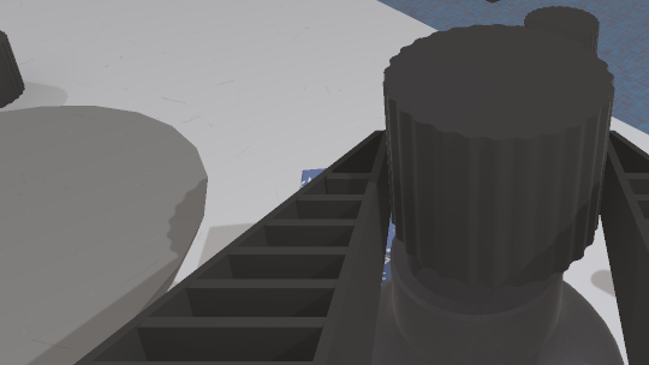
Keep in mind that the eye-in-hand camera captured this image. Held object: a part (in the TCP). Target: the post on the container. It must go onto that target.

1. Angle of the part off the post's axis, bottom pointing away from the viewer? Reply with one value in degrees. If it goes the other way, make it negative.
0
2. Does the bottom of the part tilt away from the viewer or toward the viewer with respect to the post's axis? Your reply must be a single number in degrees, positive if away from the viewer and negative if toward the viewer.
0
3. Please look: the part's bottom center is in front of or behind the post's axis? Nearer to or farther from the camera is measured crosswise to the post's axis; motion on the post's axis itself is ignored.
in front
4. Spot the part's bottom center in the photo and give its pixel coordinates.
(494, 207)
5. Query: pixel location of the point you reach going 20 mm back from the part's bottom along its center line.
(496, 124)
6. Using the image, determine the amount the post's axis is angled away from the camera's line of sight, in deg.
46
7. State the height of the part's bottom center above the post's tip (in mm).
12.8
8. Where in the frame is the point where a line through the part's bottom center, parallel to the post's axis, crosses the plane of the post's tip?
(493, 255)
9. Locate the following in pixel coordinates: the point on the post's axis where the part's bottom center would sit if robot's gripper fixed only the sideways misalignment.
(477, 199)
